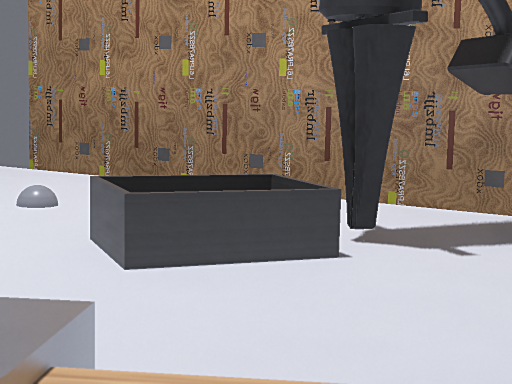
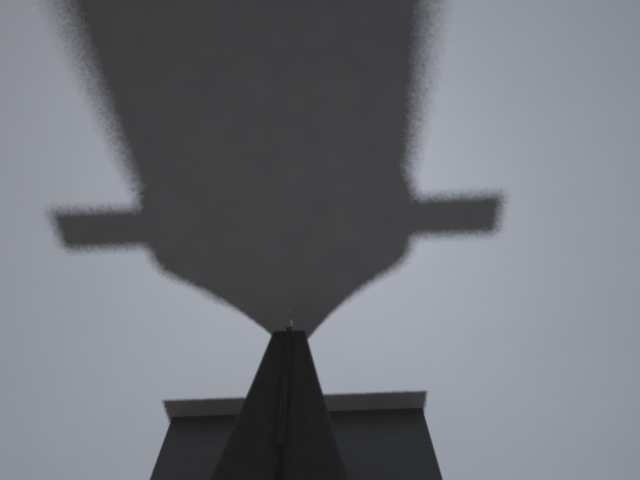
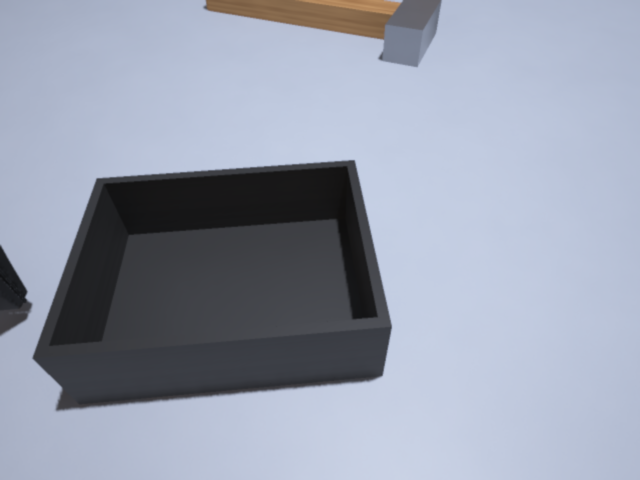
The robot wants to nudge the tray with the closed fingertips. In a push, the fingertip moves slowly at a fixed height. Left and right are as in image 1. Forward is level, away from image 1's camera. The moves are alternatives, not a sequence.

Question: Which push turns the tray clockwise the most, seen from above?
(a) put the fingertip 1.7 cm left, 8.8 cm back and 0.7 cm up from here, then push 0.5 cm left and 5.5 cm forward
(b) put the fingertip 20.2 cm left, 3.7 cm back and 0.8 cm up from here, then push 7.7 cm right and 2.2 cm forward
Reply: (b)

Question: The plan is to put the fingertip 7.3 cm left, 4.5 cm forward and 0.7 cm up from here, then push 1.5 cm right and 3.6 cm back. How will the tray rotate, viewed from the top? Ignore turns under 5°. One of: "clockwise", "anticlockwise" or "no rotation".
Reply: clockwise

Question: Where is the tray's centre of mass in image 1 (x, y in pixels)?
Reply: (209, 224)

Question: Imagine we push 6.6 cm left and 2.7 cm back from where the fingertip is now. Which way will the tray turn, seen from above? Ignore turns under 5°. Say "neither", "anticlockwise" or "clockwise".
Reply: neither

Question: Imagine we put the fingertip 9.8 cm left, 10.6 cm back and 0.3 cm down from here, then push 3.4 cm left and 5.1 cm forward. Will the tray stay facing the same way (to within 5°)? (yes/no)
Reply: no

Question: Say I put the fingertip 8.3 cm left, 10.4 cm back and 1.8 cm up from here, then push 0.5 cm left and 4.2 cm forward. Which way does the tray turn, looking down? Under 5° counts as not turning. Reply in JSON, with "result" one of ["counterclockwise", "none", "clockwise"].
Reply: {"result": "none"}

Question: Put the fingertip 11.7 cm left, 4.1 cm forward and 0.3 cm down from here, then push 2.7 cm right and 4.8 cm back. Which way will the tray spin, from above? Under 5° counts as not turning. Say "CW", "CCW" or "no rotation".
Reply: CW

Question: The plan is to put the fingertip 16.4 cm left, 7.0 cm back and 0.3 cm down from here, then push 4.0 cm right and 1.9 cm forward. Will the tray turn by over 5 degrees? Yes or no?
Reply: No

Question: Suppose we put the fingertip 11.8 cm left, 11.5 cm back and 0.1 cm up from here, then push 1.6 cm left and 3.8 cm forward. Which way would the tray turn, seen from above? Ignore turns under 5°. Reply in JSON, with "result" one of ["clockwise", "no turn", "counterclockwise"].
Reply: {"result": "clockwise"}

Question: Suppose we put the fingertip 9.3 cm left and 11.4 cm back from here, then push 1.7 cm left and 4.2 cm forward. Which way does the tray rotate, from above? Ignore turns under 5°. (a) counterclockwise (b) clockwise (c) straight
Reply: b
